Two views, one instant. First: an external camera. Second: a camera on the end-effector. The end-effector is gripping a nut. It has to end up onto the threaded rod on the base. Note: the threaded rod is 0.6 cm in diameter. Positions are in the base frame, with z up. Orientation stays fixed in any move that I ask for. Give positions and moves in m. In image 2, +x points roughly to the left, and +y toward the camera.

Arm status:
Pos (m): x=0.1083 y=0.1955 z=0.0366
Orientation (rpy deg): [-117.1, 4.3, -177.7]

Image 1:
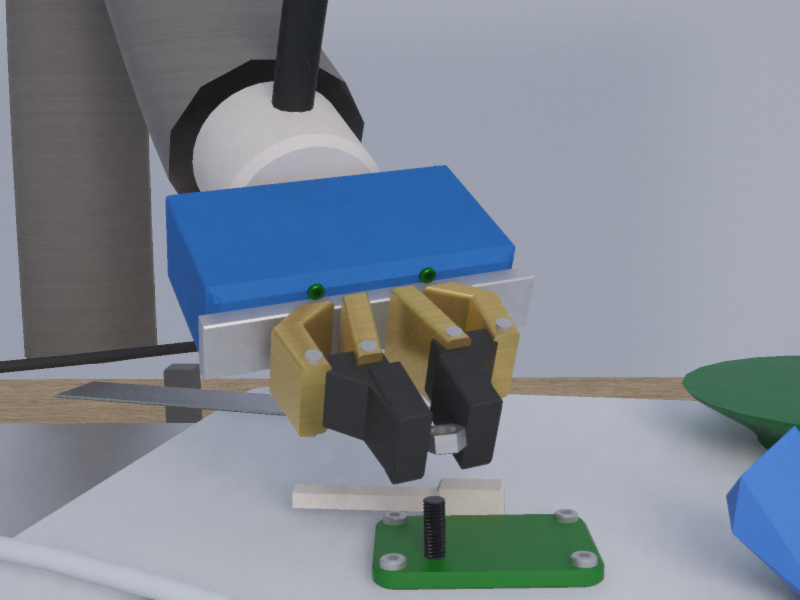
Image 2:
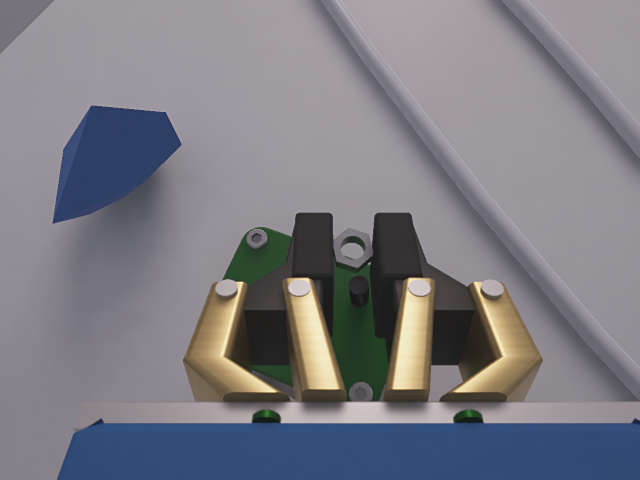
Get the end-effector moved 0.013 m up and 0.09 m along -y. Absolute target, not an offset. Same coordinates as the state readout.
x=0.1083 y=0.1055 z=0.0496
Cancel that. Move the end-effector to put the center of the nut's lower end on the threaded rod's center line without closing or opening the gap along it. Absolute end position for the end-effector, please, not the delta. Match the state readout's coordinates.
x=0.1067 y=0.1996 z=0.0366
